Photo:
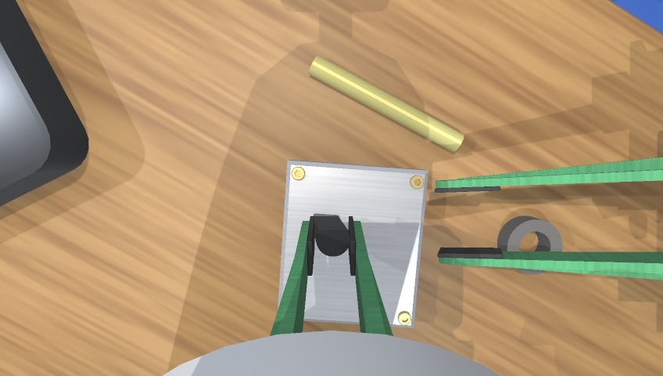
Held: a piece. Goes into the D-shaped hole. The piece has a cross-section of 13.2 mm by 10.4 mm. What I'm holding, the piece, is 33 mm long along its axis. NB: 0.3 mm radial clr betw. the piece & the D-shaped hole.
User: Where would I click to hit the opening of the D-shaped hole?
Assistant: (325, 222)
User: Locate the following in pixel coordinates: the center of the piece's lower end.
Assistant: (325, 224)
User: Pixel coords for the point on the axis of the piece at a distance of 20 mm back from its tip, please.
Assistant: (330, 232)
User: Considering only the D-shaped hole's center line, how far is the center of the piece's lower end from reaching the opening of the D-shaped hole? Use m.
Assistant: Can't tell exactly from nearly end-on: roughly 0.0000 to 0.0120 m. A side view would help.
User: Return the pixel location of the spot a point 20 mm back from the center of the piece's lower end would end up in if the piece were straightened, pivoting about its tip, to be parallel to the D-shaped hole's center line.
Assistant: (326, 232)
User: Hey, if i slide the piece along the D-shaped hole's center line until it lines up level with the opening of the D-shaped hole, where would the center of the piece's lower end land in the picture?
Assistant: (325, 223)
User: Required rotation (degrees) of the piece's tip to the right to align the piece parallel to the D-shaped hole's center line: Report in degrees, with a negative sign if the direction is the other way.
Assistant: 5
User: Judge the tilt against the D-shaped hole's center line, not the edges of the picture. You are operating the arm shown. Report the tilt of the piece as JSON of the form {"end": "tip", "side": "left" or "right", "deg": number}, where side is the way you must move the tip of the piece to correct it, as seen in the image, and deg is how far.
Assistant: {"end": "tip", "side": "right", "deg": 5}
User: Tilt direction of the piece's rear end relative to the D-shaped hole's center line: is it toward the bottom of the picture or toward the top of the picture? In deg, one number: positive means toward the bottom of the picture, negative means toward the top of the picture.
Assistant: 0
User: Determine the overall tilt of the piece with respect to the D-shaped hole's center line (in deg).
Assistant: 5
